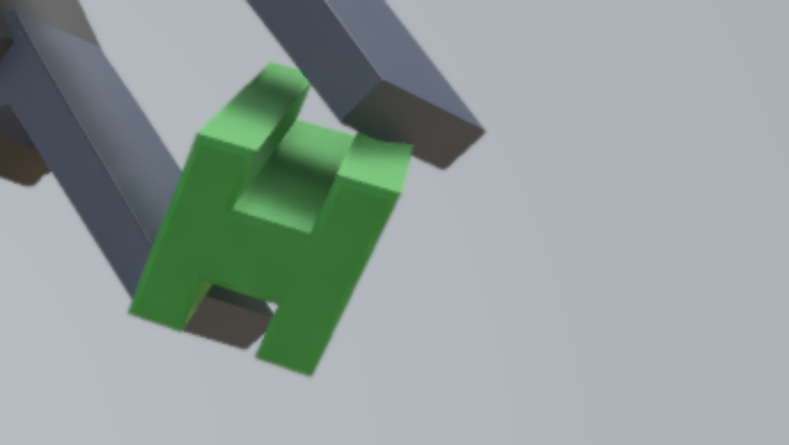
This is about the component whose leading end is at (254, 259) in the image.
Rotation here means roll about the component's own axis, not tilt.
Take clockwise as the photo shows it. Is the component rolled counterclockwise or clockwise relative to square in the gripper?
counterclockwise
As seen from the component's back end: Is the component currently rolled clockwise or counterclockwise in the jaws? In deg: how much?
clockwise, 23 degrees
